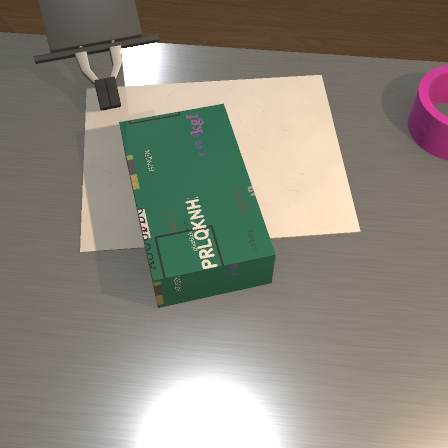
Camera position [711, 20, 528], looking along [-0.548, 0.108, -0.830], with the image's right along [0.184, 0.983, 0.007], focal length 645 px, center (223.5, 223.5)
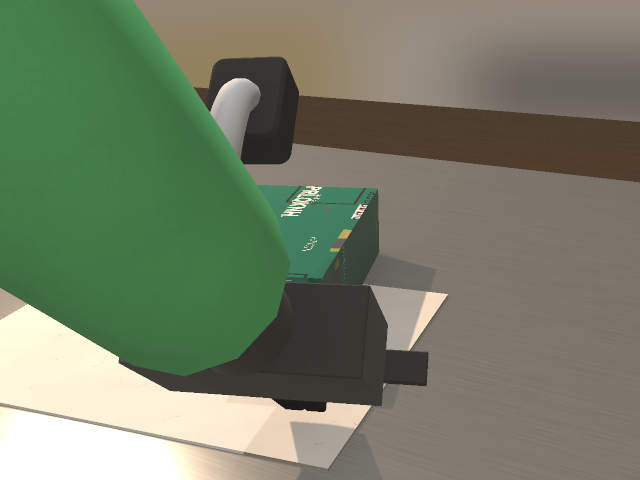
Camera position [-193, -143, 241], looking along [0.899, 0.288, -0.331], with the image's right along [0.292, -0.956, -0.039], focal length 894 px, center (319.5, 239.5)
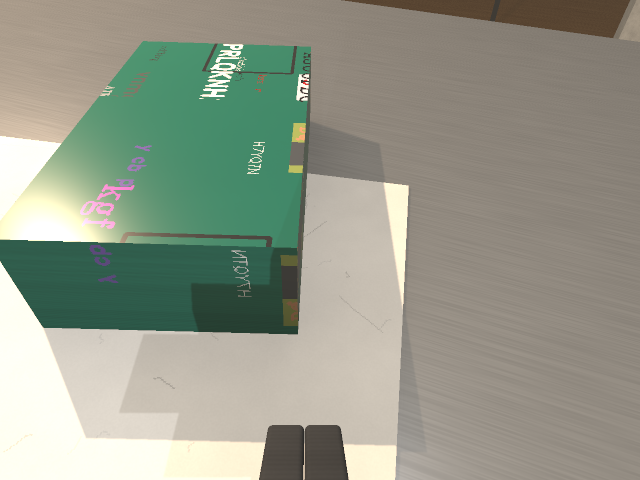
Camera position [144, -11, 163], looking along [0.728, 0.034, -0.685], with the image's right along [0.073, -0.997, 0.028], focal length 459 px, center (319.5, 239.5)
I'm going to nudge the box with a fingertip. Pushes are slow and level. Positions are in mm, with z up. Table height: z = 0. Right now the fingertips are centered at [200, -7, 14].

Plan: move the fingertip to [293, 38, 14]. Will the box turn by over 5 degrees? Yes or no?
No

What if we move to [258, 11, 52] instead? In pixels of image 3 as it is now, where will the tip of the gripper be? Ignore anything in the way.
[270, 245]

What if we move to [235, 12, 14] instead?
[262, 360]
